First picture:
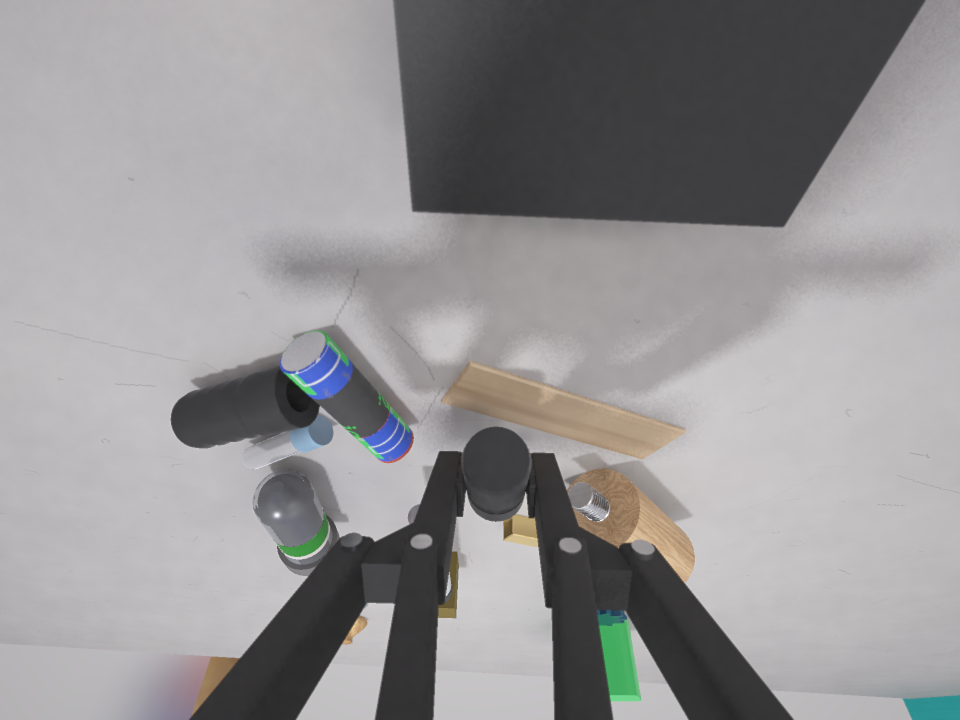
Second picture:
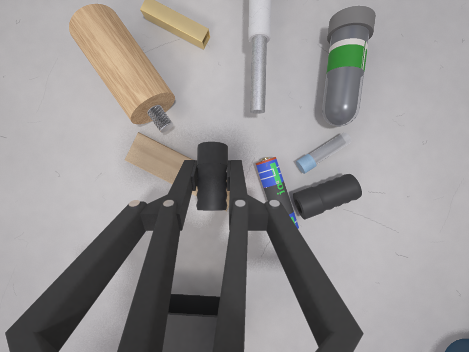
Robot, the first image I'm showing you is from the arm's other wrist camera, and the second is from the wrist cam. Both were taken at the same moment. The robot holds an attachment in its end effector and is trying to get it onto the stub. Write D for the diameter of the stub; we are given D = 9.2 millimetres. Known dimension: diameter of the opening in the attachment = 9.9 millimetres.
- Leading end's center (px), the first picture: (495, 492)
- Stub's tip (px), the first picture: (420, 516)
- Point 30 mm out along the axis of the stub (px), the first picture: (410, 479)
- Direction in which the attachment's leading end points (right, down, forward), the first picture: [0.03, 0.47, 0.88]
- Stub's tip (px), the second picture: (257, 111)
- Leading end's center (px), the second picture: (212, 146)
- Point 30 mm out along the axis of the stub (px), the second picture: (256, 161)
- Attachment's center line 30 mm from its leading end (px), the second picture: (212, 195)
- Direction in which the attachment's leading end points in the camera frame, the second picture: [0.00, -0.98, 0.17]
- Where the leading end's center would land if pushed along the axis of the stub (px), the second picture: (213, 111)
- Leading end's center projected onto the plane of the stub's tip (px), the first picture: (494, 517)
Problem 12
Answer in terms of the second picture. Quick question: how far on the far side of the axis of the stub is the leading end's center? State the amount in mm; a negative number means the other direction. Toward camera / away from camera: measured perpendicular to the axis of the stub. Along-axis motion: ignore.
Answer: +1
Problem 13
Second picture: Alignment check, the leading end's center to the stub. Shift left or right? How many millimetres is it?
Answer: Right, 27 mm
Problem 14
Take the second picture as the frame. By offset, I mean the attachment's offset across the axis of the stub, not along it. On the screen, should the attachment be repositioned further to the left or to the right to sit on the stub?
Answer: It should be repositioned further to the right.
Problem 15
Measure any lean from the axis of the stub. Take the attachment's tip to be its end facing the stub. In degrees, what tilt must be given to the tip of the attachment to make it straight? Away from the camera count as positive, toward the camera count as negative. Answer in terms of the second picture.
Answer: -11.5°
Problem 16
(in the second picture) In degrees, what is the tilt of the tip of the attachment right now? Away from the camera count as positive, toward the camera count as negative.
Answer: +11.5°
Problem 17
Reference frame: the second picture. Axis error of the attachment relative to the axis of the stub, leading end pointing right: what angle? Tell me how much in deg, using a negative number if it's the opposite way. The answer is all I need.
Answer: -1.2
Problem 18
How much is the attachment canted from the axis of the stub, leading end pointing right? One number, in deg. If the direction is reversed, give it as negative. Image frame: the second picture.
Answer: -1.2
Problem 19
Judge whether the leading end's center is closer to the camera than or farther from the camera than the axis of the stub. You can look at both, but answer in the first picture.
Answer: Closer
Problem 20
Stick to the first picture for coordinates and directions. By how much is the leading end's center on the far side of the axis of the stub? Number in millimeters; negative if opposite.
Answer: -4
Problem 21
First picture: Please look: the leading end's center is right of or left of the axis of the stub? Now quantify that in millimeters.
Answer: Right, 26 mm
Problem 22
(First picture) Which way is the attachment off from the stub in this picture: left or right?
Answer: right
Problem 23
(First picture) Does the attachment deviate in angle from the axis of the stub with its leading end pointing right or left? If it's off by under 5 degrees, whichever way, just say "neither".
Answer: neither
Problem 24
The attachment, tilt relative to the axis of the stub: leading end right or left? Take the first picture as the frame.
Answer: Right
